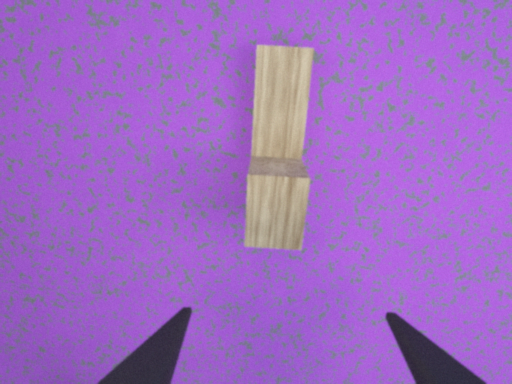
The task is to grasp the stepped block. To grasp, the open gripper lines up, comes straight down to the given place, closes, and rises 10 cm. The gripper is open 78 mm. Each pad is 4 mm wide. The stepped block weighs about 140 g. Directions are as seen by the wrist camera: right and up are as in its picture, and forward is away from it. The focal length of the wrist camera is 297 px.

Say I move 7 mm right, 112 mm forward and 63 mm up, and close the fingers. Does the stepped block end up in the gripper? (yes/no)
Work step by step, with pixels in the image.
Open fingertips: [231, 173] and [331, 174]
Their height above the table: 41 mm
Way in: clear.
The fingers overlap it by 29 mm from their tips.
Width at the pads: 42 mm
Once gripped, the pads press on it head-on.
Weight: about 140 g
Center of mass: [276, 172], 3 mm horizontally from the middle of where it's gripped
The pads can hold that.
Answer: yes
